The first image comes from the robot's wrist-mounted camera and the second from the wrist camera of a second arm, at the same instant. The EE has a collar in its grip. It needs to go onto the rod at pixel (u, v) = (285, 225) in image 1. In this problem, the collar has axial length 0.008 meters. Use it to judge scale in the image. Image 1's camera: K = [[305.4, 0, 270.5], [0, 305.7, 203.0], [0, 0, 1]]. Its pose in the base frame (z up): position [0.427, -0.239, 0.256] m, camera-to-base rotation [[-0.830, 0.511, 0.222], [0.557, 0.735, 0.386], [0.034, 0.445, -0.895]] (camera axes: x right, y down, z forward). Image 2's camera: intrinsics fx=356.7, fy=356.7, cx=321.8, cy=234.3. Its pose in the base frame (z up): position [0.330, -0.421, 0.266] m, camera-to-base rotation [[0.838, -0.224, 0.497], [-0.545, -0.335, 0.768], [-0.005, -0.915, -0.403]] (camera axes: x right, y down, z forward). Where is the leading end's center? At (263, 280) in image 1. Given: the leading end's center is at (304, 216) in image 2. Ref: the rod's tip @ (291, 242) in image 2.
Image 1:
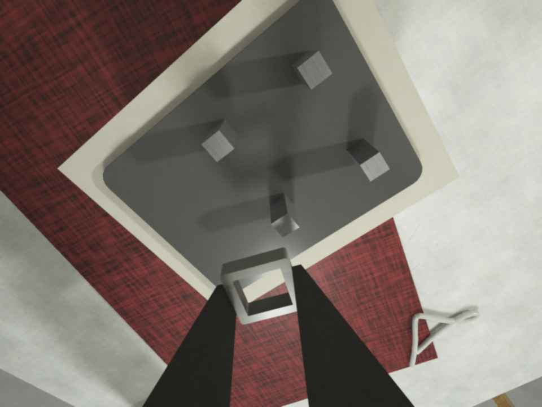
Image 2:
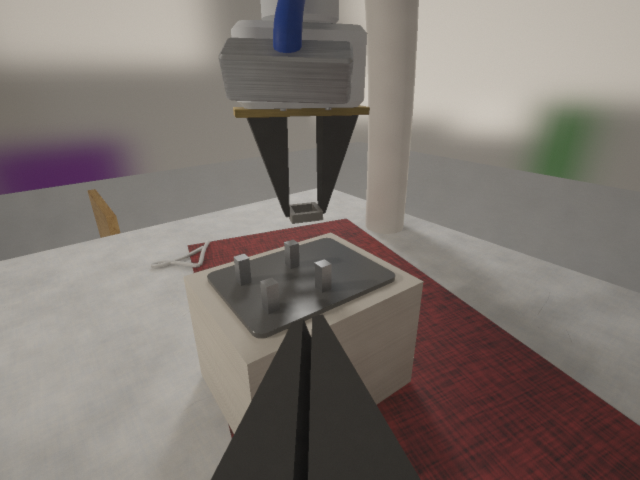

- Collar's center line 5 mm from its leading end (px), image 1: (263, 288)
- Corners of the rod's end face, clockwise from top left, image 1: (271, 224), (287, 213), (299, 227), (282, 237)
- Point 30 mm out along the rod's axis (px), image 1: (291, 267)
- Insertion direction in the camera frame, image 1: [-0.03, -0.44, 0.90]
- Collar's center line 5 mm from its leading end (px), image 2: (304, 211)
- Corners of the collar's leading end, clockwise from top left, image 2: (285, 213), (315, 209), (323, 220), (291, 224)
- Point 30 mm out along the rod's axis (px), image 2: (290, 209)
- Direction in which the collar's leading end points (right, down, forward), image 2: [0.02, 0.91, 0.41]
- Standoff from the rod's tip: 18 mm
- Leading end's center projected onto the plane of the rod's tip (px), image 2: (304, 235)
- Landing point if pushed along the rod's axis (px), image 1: (262, 255)
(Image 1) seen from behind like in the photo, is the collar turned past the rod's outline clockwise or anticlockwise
clockwise
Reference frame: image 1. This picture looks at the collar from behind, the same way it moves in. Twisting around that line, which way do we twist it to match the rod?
Counterclockwise.
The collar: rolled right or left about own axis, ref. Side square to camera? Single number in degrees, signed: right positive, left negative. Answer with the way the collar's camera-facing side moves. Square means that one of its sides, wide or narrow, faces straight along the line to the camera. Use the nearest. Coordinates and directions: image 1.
-16
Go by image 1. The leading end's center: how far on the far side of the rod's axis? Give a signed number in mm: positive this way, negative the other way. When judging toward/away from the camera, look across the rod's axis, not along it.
15
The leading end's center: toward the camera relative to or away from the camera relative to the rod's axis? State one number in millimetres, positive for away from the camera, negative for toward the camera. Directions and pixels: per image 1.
15
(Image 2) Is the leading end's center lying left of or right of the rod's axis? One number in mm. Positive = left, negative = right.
-12
